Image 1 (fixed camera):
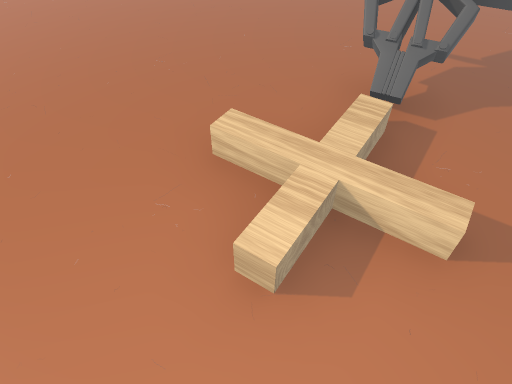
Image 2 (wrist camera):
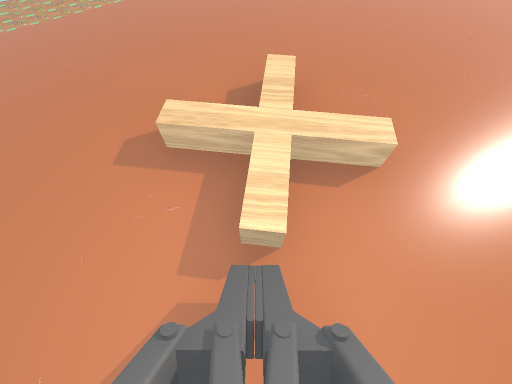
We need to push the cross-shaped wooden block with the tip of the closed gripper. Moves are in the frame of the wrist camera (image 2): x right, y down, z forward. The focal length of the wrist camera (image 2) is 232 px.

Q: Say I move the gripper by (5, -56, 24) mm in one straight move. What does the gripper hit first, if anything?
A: The cross-shaped wooden block

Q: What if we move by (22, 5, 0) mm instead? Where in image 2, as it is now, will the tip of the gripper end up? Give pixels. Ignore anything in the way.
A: (305, 293)
